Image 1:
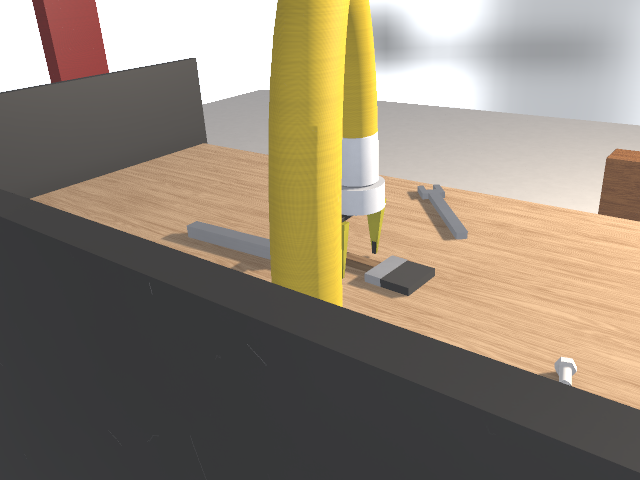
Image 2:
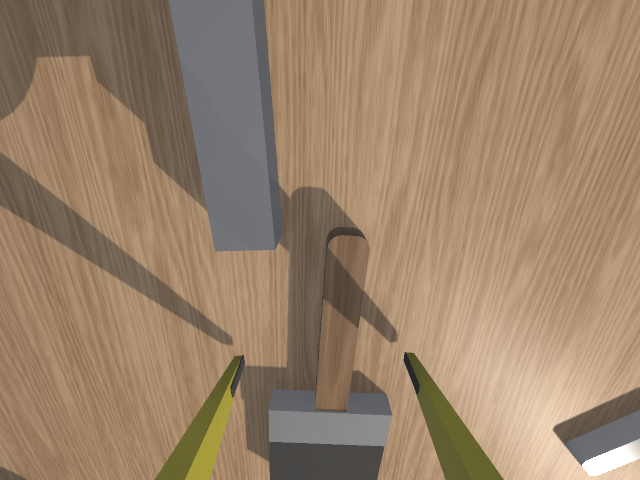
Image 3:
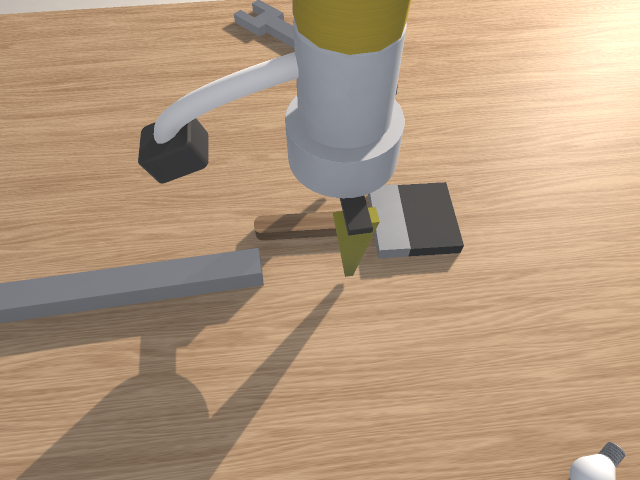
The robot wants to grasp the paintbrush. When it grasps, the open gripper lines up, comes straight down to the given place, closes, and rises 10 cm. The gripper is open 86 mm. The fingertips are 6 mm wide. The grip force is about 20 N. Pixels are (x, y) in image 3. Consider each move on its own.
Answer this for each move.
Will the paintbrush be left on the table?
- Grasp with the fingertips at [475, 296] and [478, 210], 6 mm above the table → Yes.
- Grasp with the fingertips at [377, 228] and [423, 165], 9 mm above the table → Yes.
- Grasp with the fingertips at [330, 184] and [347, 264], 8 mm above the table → No.
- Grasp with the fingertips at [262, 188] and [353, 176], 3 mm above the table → Yes.
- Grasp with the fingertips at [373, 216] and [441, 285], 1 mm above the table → Yes.
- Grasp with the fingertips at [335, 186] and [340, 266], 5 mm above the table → No.
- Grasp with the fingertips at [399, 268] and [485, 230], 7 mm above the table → Yes.
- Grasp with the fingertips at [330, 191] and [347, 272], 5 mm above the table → No.
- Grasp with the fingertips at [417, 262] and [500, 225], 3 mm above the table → Yes.
